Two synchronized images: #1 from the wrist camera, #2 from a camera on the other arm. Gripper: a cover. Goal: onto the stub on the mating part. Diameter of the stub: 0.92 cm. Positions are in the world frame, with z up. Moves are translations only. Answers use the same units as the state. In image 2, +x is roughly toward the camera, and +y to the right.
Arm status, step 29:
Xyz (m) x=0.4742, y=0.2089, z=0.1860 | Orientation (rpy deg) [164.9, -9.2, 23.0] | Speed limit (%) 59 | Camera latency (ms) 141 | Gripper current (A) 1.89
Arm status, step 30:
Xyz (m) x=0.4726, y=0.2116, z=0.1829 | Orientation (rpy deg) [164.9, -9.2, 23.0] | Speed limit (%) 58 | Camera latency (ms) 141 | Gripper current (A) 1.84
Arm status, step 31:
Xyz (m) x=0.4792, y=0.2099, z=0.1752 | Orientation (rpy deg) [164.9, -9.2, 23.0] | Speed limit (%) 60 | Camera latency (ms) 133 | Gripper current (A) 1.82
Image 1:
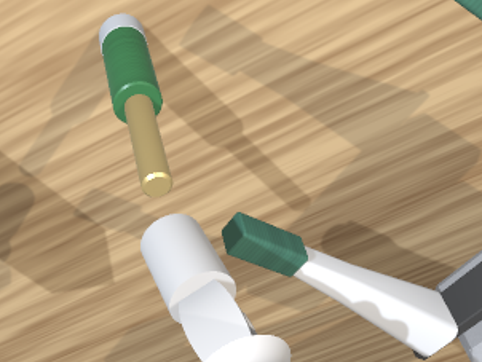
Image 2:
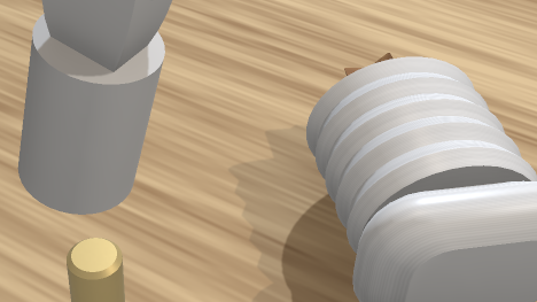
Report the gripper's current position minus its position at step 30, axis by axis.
x=0.0066, y=-0.0017, z=-0.0077
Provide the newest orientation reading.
[164.9, -9.2, 23.0]
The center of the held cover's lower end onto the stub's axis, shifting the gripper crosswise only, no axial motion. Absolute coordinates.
x=0.4780, y=0.2113, z=0.1752
